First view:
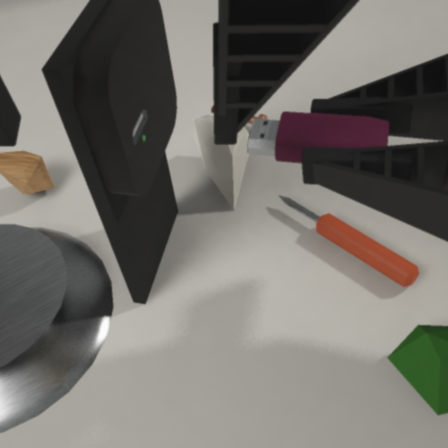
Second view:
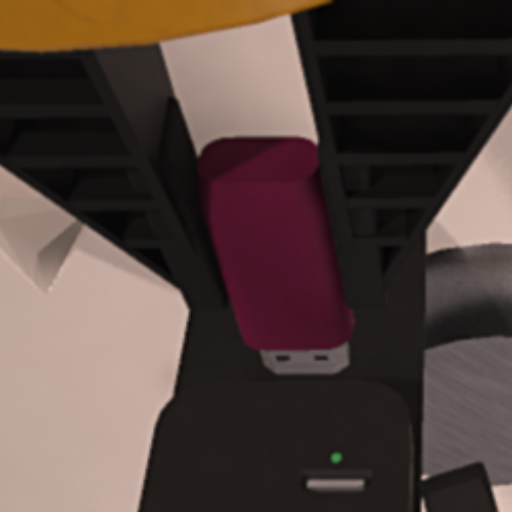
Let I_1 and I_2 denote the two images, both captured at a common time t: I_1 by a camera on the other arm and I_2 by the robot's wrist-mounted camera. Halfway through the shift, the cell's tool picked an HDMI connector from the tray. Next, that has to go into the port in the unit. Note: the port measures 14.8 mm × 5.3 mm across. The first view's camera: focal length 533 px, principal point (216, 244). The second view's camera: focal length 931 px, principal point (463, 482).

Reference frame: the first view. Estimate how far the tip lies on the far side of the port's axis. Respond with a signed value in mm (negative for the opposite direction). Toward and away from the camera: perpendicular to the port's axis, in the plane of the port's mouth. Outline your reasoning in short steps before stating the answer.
The first view: tip at (250, 133), port at (139, 125)
The second view: tip at (307, 363), port at (334, 481)
Let g be the gap along the axis, d the offset away from the first view's camera, and s the offset downward in the first view
s ≈ -0.1 mm
In the first view it looks 35.4 mm out along the axis: 0.93 g + 0.36 d = 35.4
In the second view it looks 0.0 mm across the axis (right is positive): -0.56 d + 0.83 s = 0.0
Solving: g = 38.1 mm, d = -0.1 mm
So: -0.1

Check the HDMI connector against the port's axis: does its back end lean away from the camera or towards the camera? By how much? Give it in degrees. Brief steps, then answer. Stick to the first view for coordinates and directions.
If it were straight, the HDMI connector would be seen about 81° from end-on
It's seen about 81° from end-on
Its back end leans 81 - 81 = 0°
So: 0 degrees

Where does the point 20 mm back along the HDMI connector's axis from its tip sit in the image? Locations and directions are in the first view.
(313, 138)

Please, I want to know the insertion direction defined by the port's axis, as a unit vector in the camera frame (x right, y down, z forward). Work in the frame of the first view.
[-0.97, -0.12, 0.20]

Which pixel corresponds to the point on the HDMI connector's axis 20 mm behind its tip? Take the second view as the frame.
(287, 279)

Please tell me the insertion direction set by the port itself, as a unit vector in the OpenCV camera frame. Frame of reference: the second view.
[0.00, 0.52, 0.85]

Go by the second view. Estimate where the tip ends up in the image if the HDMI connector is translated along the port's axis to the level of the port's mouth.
(334, 481)

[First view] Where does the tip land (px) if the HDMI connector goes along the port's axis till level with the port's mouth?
(139, 125)
